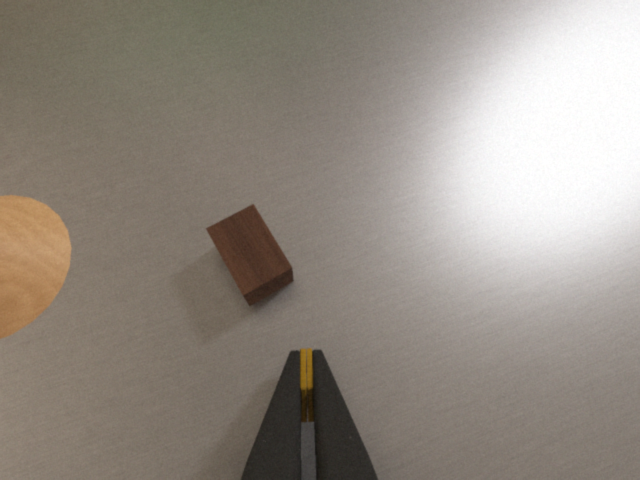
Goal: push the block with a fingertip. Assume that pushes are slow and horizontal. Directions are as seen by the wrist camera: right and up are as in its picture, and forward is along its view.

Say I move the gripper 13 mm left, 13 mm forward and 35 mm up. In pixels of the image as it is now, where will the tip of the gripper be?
(277, 272)

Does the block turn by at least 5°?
Yes
